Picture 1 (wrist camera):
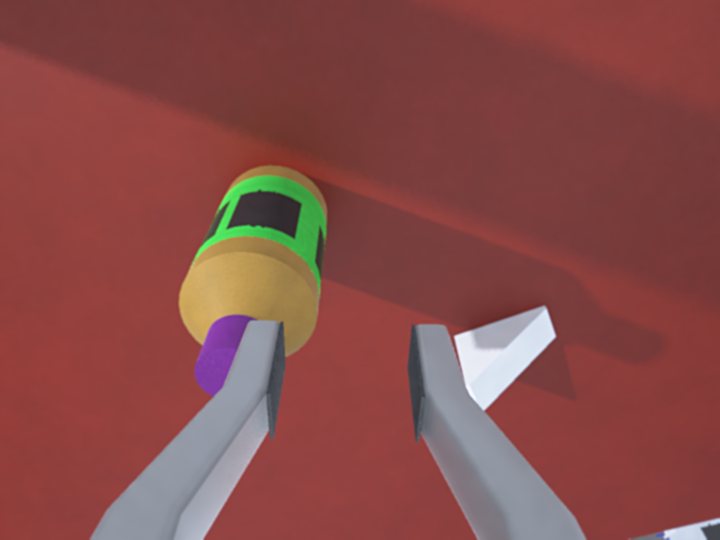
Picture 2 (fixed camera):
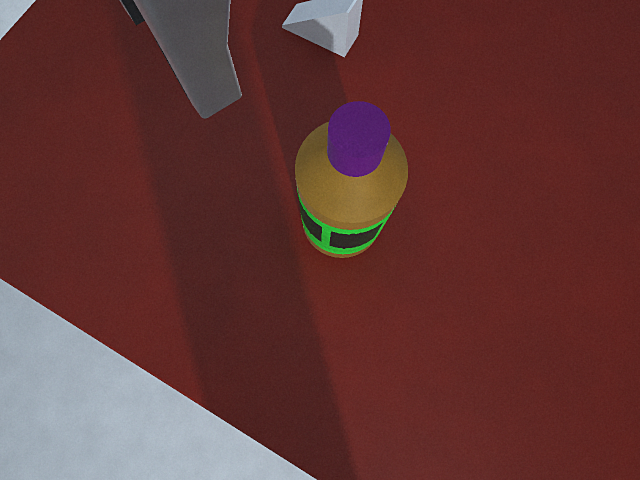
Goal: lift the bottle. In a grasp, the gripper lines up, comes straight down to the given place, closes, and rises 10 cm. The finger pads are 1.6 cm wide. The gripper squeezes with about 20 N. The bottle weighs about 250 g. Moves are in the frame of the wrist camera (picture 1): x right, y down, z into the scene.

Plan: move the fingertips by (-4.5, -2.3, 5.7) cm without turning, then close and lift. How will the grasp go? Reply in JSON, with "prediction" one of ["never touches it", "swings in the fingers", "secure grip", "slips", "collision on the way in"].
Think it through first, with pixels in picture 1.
Open fingertips: (190, 264) and (282, 266)
Their height above the table: 12.0 cm
Way in: clear.
Between the pads: nothing. They close 1.5 cm to the side of it.
Answer: {"prediction": "never touches it"}
